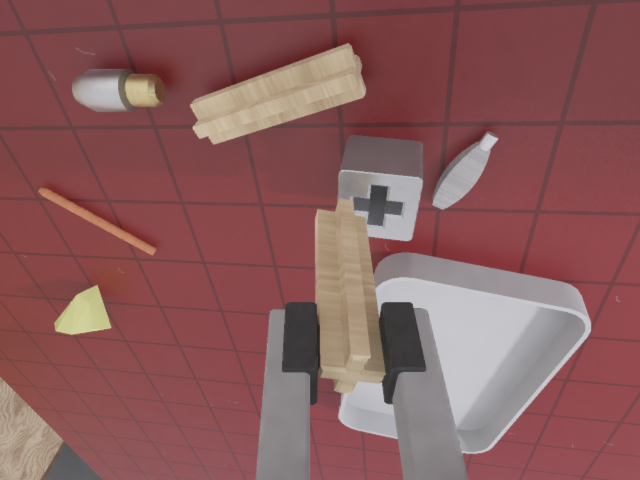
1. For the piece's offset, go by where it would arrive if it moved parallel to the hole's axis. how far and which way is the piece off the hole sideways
14.3 mm left
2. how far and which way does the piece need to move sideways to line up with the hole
14.3 mm right
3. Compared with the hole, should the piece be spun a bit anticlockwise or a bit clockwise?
anticlockwise
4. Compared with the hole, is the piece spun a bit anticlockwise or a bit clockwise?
clockwise
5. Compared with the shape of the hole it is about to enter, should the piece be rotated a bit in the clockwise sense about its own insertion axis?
No
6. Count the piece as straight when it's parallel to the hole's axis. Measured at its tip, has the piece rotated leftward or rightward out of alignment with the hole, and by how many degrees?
Leftward, 10°
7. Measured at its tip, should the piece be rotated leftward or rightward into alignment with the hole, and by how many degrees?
Rightward, 10°
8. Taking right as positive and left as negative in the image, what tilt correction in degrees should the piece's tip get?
10°
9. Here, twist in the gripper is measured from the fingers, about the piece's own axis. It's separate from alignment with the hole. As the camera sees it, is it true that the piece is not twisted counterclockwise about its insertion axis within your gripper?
Yes
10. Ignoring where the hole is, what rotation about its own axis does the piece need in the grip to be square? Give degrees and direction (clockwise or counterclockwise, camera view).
12° counterclockwise
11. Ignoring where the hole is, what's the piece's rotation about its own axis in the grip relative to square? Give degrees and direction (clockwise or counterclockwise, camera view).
12° clockwise
